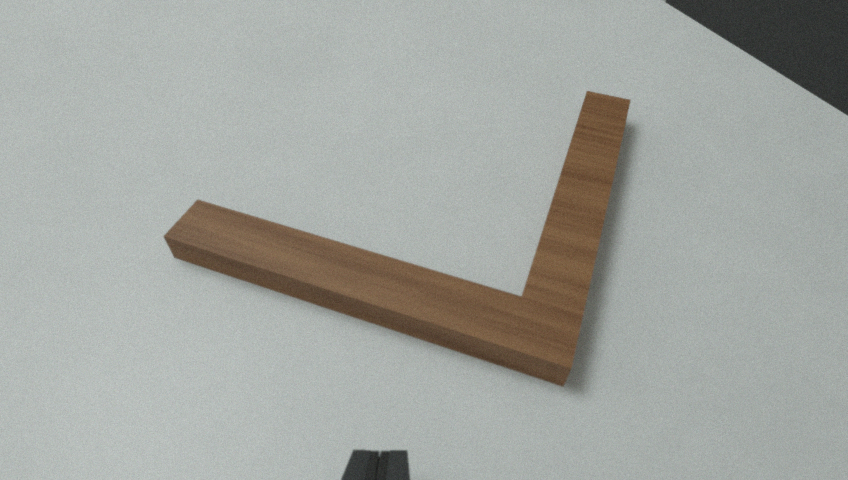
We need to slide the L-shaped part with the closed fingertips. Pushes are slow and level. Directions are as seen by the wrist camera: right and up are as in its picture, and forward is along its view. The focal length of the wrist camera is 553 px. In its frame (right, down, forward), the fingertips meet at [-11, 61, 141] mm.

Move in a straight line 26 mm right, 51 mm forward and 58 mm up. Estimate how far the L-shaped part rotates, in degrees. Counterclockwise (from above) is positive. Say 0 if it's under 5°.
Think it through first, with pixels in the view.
The push goes from [380, 478] to [466, 248].
In the view, it goes mostly up.
The center of mass is at [472, 238].
The push's line passes through the center of mass.
Pushing up, through the center of mass, slides it with almost no turn.
Answer: 0
